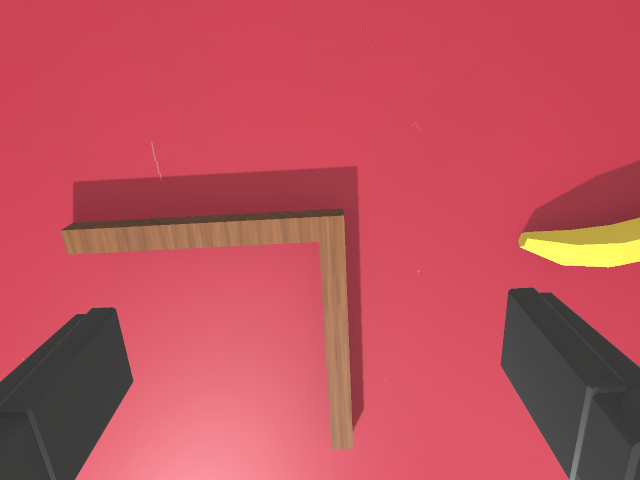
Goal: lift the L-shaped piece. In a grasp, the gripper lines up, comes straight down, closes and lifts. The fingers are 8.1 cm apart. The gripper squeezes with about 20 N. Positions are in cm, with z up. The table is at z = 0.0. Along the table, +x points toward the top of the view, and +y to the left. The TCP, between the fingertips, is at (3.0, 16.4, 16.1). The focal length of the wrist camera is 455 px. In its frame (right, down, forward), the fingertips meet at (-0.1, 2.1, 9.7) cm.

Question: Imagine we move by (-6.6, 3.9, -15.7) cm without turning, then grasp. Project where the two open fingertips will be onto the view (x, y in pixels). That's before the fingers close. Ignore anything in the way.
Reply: (183, 288) and (320, 281)

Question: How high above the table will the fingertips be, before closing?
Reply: 0.4 cm

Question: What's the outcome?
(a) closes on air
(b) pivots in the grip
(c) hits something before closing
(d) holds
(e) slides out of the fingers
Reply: c

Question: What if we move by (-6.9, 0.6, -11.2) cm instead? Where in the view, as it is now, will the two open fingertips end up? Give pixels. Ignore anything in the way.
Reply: (225, 335) and (387, 327)

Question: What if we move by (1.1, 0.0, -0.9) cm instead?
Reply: (134, 281) and (495, 264)

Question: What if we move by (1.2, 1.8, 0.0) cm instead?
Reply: (31, 297) and (424, 278)

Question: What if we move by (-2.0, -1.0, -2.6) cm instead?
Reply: (208, 352) and (494, 339)
